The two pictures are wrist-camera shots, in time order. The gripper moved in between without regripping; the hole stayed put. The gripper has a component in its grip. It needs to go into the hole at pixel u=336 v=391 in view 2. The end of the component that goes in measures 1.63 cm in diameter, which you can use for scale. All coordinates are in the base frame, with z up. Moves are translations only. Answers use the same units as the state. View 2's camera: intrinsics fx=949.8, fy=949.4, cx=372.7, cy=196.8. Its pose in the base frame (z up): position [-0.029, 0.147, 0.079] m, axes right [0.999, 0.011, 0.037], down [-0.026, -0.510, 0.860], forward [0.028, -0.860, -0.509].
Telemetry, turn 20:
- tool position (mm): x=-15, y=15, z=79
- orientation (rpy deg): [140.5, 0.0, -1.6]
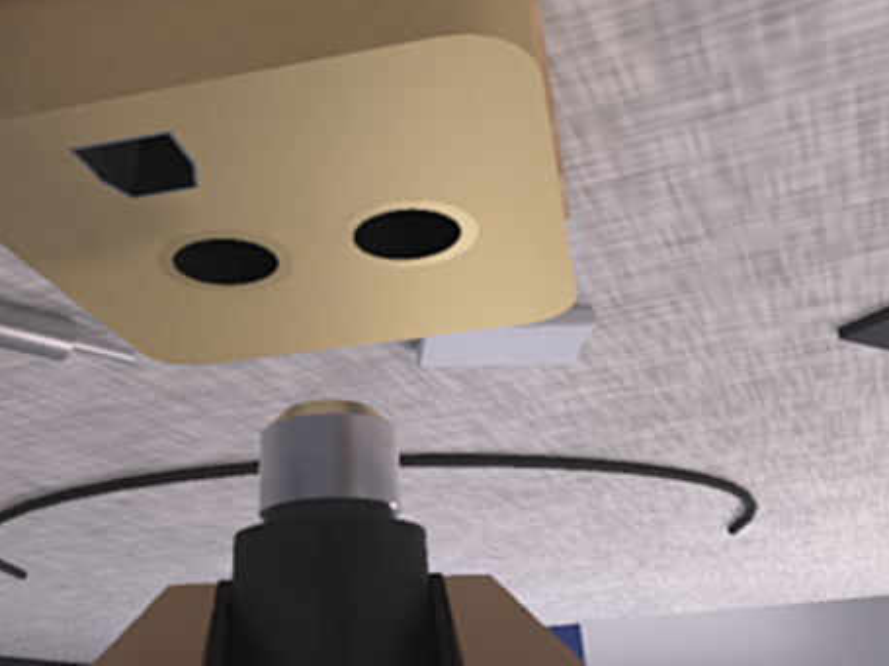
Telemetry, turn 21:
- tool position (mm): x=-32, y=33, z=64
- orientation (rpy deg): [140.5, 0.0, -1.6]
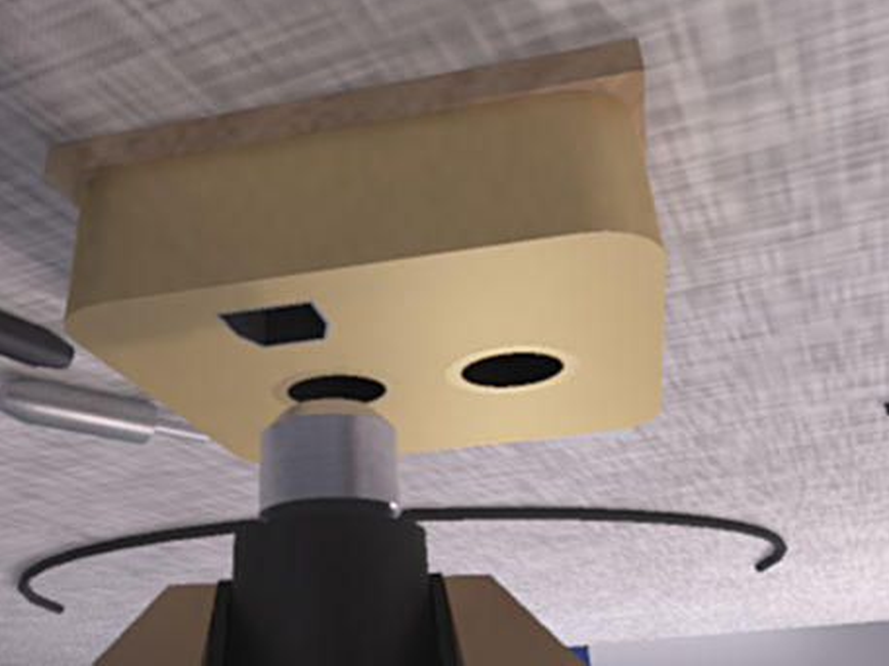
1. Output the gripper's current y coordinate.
33

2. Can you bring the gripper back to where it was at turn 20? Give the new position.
x=-15, y=15, z=79
